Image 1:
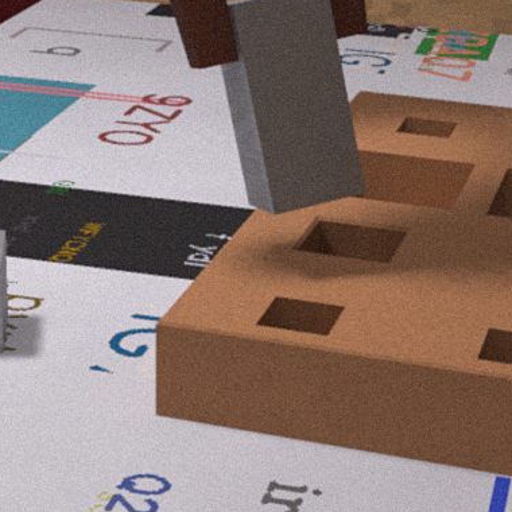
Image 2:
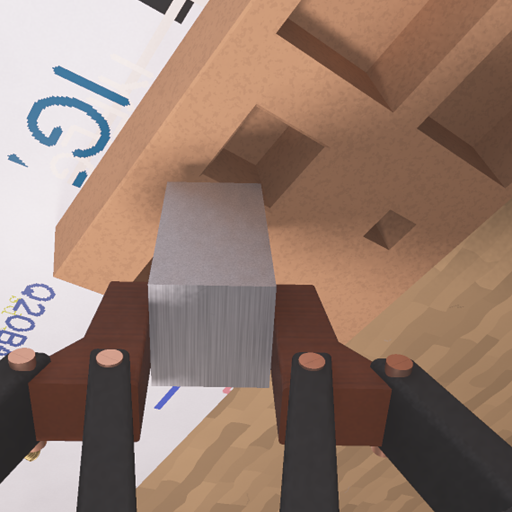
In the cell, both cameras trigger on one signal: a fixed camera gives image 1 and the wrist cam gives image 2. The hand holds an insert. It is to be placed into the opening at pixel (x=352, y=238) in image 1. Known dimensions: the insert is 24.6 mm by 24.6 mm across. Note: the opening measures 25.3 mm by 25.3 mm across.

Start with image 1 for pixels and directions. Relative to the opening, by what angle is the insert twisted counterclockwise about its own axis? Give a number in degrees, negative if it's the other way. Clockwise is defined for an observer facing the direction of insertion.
34
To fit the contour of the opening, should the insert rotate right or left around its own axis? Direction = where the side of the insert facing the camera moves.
Left
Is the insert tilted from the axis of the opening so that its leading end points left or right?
Right
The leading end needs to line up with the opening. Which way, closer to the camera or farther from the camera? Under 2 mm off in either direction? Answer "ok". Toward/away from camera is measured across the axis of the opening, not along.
Farther
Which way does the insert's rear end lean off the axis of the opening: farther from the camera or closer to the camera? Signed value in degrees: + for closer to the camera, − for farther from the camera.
-11
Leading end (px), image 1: (306, 198)
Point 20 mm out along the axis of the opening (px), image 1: (356, 168)
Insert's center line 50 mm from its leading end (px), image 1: (268, 7)
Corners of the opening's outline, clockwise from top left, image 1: (319, 216), (407, 228), (388, 261), (295, 248)
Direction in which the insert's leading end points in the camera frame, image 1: [0.19, 0.96, 0.18]
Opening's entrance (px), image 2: (264, 162)
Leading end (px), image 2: (213, 224)
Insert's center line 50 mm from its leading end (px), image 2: (211, 329)
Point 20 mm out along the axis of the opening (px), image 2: (280, 205)
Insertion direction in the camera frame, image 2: [-0.15, -0.67, 0.73]
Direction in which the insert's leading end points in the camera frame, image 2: [0.00, -0.47, 0.88]
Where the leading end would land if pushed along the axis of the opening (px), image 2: (205, 190)
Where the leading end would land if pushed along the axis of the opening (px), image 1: (303, 255)
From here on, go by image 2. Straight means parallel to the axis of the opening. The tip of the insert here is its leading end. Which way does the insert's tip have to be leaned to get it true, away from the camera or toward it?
Toward
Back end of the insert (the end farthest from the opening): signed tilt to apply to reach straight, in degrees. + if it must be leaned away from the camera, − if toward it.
16°
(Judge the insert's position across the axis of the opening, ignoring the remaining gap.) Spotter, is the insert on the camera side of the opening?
No
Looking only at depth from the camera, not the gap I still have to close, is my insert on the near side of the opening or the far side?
It's on the far side.
